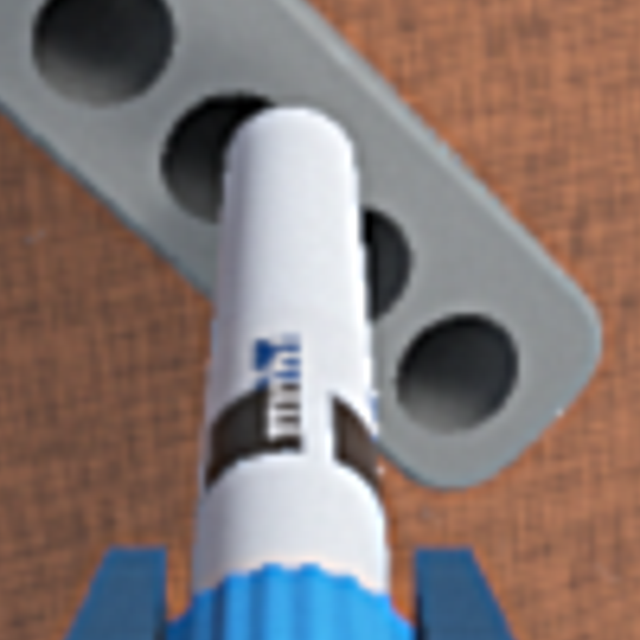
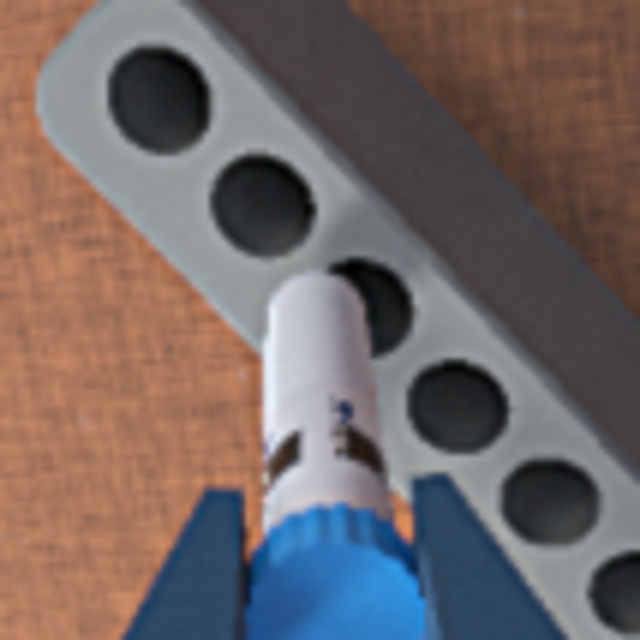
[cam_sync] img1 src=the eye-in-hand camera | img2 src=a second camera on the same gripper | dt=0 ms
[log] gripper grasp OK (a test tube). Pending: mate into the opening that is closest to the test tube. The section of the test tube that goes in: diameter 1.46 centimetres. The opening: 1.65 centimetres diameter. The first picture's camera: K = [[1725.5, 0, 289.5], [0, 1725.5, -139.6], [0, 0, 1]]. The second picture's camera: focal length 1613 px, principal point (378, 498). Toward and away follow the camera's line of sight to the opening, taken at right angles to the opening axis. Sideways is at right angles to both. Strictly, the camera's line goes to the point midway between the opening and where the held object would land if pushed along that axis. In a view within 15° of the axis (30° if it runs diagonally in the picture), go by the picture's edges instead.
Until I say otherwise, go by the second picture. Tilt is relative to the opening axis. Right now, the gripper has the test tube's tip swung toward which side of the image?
Left

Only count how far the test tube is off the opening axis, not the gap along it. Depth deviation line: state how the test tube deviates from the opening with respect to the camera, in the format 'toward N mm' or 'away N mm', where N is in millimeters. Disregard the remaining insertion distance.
away 3 mm

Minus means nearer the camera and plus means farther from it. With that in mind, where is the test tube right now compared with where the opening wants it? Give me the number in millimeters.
+3 mm

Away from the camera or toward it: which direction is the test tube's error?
Away from the camera.

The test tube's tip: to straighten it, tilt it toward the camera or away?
Toward, by 9°.

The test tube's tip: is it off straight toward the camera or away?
Away, by 9°.

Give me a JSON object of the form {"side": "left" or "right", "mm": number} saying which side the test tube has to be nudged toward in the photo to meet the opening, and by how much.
{"side": "right", "mm": 5}

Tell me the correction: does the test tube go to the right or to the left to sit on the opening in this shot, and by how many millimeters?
To the right, 5 millimeters
